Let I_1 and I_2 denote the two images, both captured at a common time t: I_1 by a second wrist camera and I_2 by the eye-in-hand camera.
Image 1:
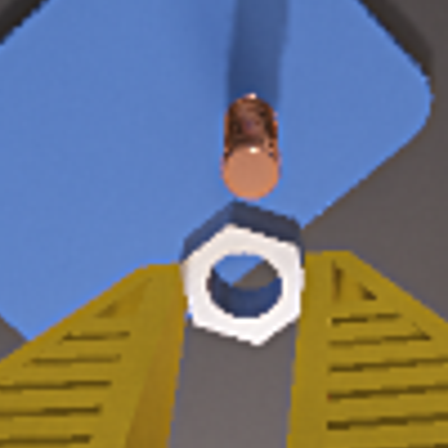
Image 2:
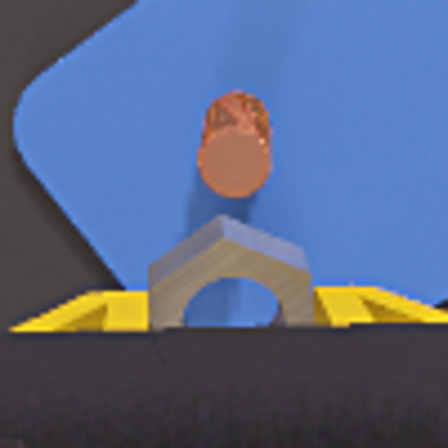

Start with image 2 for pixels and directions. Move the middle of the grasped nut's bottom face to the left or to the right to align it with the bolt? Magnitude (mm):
Left, 0.2 mm
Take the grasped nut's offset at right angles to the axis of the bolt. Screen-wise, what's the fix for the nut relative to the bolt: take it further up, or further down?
Take it further up on the screen.
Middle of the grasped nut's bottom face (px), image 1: (248, 256)
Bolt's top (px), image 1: (251, 173)
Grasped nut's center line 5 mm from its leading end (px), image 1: (245, 278)
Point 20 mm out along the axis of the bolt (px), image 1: (252, 239)
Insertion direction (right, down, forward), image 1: [-0.05, -0.34, 0.94]
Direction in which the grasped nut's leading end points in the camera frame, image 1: [0.02, -0.35, 0.94]
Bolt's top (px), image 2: (234, 164)
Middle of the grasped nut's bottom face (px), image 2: (229, 297)
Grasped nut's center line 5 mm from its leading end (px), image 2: (232, 318)
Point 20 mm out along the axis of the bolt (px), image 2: (230, 217)
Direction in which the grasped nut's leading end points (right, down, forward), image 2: [-0.01, -0.38, 0.93]
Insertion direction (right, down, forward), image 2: [0.06, -0.38, 0.92]
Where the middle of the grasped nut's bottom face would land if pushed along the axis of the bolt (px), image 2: (236, 196)
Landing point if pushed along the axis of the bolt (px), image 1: (247, 149)
